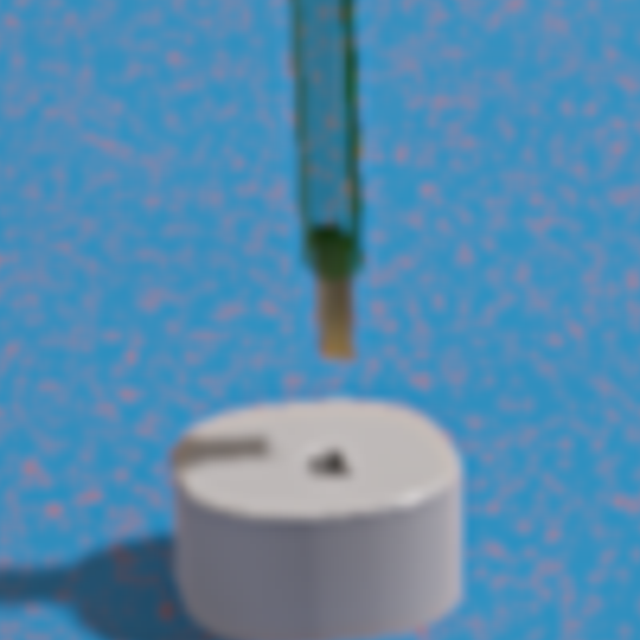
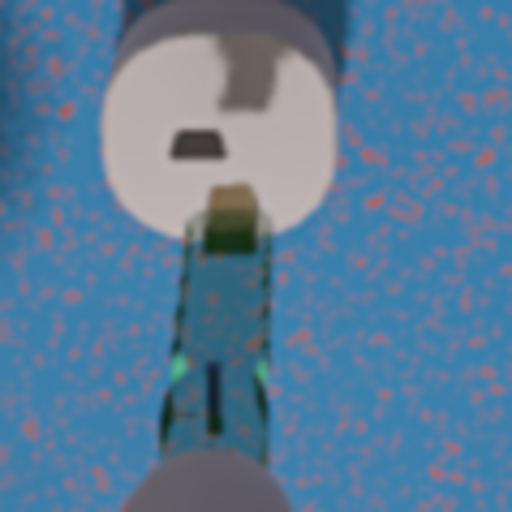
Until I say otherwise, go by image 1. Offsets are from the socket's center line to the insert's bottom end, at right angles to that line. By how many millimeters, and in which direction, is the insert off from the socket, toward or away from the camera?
4.5 mm away from the camera
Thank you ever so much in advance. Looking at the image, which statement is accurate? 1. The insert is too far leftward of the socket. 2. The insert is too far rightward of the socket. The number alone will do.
2
